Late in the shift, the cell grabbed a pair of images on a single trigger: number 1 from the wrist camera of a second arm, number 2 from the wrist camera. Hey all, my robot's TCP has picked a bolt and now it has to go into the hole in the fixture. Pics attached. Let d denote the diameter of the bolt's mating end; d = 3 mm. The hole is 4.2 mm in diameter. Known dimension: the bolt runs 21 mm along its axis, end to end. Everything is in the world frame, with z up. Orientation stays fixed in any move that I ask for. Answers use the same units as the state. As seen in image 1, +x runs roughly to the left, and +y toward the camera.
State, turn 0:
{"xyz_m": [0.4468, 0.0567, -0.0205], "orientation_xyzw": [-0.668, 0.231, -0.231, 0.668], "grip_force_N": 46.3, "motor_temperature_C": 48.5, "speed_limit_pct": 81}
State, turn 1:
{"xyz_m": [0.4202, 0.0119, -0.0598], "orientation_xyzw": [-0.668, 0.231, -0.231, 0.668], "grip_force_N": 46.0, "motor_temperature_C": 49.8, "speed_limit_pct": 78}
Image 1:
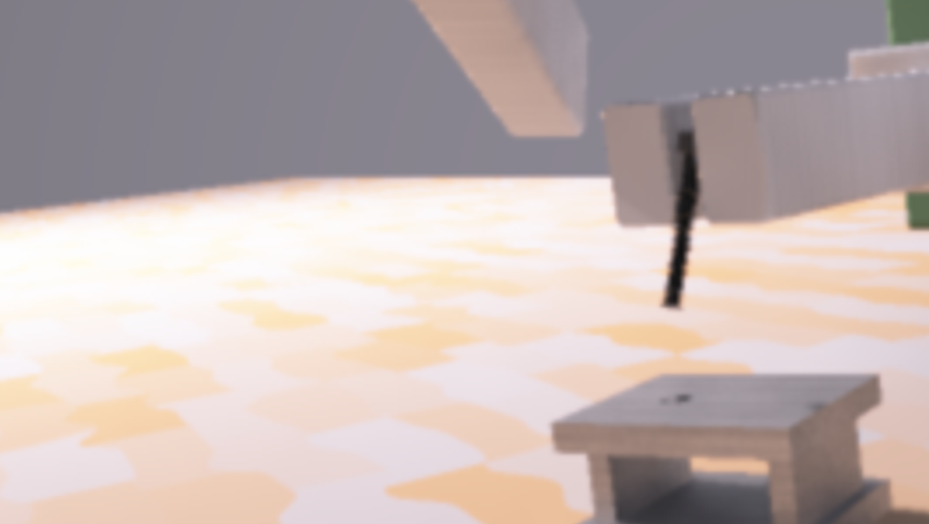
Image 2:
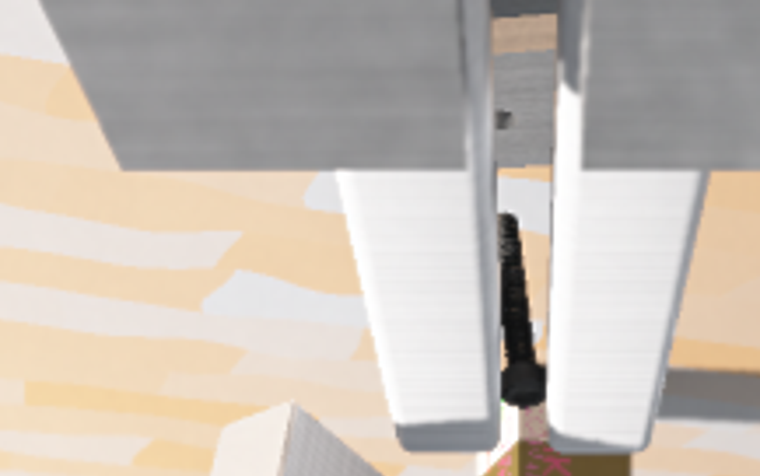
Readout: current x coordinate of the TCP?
0.4202
